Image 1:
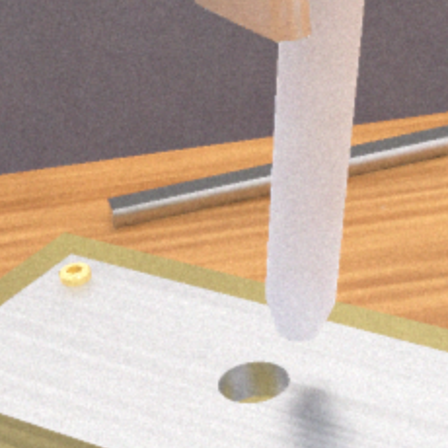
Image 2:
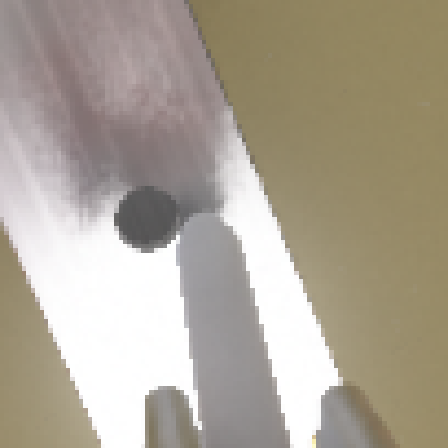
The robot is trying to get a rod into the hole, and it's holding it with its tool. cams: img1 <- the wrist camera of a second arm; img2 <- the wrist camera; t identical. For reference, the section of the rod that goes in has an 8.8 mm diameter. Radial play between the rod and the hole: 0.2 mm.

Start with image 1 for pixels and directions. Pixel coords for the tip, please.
(298, 325)

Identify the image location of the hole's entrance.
(253, 382)

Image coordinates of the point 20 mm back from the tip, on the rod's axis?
(307, 207)

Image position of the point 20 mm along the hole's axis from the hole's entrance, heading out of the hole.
(236, 245)

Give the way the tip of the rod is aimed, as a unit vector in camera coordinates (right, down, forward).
[-0.07, 0.74, 0.67]

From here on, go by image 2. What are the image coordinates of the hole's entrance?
(147, 220)

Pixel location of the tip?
(205, 231)

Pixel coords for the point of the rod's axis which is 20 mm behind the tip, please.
(221, 314)

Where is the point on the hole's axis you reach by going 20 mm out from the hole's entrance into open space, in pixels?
(158, 257)

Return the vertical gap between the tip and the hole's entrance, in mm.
5.5

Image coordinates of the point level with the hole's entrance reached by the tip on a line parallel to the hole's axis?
(200, 222)

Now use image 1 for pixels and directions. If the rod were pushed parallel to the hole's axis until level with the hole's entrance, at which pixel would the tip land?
(302, 361)

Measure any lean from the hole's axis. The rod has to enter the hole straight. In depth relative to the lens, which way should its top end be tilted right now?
Away from the lens

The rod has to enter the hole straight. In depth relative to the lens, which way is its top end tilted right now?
Toward the lens

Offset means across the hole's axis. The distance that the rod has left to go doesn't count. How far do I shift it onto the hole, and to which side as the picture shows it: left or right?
6.5 mm to the left

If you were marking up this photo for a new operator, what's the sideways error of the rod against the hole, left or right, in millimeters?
Right, 6.5 mm

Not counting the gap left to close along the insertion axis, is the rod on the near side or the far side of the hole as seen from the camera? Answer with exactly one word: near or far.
far

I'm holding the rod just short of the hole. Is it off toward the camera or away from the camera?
It's off away from the camera.

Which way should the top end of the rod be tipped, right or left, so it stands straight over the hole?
It should be tipped left.

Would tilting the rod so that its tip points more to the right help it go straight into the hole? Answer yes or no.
yes

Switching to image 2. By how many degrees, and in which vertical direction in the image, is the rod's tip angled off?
15° up

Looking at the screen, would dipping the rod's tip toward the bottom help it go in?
Yes

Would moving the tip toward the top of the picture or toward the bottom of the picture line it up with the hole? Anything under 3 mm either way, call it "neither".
neither

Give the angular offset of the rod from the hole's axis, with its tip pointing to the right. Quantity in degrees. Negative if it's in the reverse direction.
1

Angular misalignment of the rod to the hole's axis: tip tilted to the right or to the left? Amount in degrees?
1° right
